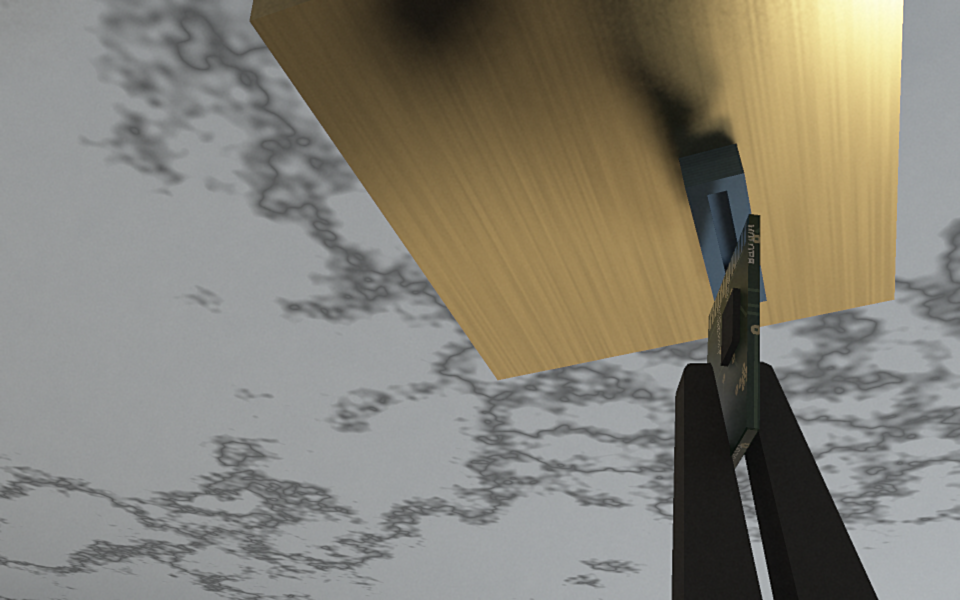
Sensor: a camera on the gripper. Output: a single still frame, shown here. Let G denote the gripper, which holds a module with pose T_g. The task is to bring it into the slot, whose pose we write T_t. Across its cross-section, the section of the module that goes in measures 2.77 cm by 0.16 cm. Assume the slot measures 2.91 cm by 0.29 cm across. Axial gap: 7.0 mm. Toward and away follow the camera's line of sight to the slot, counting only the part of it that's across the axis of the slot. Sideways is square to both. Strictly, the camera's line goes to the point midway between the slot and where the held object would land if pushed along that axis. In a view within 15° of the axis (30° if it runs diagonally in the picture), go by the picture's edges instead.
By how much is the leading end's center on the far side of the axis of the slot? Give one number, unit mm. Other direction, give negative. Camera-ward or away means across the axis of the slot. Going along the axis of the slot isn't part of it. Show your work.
Leading end at [732, 268], slot at [729, 249]
Gap along the axis ≈ 7.0 mm
Pushed straight in, it lands at [724, 233]
Its miss has a component of 16.7 px nearer to the camera
Scale that way ≈ 3.75 px/mm
Offset = 16.7 / 3.75 = 4.5 mm
Answer: -4.5

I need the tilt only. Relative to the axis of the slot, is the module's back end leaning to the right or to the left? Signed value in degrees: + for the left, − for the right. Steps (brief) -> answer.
Leading end at [732, 268]
20 mm back along its center line: [729, 383]
If it were straight, that would be at [758, 381]
The difference has a component of 28.8 px to the left
At about 7.31 px/mm, that's 28.8 / 7.31 = 3.9 mm
Its back end leans asin(3.9 / 20) = 11° that way, so its leading end points to the right
Answer: 11

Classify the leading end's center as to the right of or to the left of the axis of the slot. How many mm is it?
0.2 mm left

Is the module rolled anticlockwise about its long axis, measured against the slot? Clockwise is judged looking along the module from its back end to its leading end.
no

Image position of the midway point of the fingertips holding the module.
[721, 372]

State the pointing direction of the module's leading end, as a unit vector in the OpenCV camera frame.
[0.16, -0.84, 0.52]

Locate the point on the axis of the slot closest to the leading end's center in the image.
[737, 284]

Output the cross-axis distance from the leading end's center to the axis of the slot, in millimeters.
4.5
